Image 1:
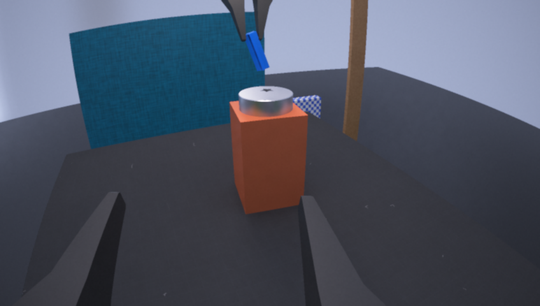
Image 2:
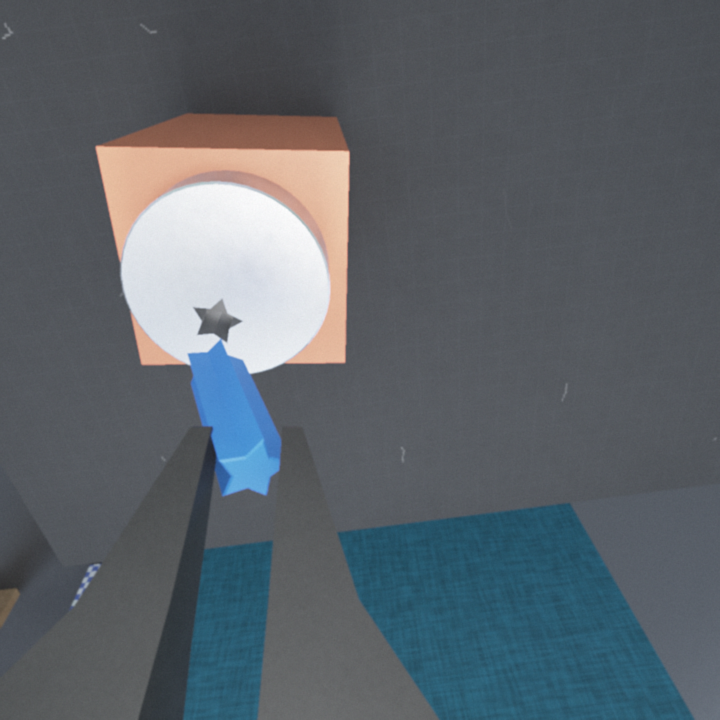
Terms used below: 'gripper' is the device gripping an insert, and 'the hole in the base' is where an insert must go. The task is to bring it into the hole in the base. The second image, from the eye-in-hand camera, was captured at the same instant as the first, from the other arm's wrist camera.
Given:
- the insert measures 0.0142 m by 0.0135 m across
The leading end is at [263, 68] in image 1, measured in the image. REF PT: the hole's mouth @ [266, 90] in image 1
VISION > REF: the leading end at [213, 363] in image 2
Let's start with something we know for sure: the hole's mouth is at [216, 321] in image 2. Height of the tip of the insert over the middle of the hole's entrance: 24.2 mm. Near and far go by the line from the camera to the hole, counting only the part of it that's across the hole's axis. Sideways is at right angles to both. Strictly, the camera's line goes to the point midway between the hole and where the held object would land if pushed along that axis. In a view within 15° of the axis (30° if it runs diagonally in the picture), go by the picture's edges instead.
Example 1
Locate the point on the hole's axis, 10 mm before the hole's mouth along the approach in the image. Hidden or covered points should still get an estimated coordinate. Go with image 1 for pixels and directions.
[266, 81]

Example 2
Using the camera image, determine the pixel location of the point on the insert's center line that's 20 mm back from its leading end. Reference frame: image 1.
[257, 52]

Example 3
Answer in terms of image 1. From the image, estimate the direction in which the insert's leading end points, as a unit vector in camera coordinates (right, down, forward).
[0.33, 0.80, 0.50]

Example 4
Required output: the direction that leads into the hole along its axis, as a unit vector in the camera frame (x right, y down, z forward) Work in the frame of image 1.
[0.01, 0.89, 0.45]

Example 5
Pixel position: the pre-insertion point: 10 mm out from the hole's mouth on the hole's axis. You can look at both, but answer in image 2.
[210, 337]

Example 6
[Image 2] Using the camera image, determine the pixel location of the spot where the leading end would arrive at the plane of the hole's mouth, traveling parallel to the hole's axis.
[228, 321]

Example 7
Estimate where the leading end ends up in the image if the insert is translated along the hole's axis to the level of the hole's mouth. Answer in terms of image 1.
[263, 90]

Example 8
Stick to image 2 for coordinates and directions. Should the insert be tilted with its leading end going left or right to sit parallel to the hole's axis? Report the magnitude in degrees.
18° right

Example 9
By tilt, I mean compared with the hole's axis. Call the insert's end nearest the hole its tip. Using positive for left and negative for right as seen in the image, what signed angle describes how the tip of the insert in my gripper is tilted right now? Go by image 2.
18°

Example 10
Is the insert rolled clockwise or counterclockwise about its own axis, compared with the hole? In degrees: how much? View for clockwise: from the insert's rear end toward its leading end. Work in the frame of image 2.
1° clockwise

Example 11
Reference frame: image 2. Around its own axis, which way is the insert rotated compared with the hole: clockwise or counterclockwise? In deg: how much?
1° clockwise

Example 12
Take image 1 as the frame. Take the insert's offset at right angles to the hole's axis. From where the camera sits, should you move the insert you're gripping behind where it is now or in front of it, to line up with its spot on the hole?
Behind
